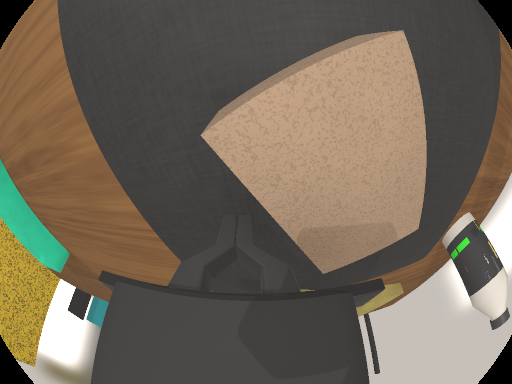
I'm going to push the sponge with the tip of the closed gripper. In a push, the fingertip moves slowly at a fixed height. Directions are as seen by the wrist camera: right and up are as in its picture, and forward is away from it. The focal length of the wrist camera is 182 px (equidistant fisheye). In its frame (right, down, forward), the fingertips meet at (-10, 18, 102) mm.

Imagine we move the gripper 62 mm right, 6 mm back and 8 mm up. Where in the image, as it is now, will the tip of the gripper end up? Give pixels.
(346, 209)

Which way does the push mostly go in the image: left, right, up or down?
right

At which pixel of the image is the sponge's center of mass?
(349, 179)

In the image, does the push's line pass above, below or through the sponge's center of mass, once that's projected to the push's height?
Below it

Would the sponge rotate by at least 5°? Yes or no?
Yes
